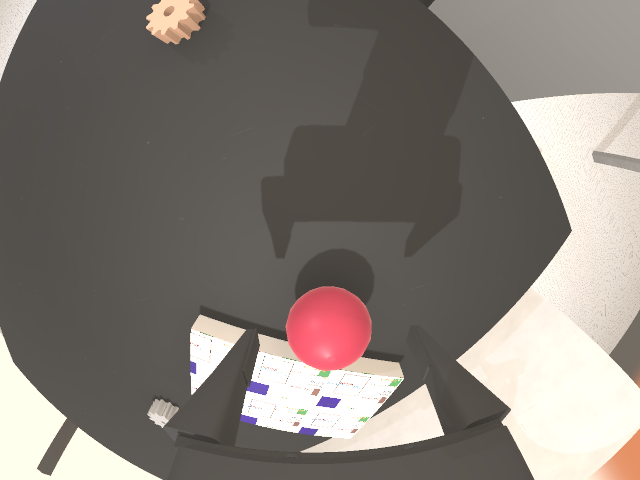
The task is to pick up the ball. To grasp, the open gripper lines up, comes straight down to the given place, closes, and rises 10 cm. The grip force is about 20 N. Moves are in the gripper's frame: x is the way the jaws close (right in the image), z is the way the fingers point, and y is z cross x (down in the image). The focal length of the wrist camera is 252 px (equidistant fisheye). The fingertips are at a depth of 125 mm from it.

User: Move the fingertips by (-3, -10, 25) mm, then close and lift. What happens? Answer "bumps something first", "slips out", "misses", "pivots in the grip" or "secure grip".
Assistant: slips out
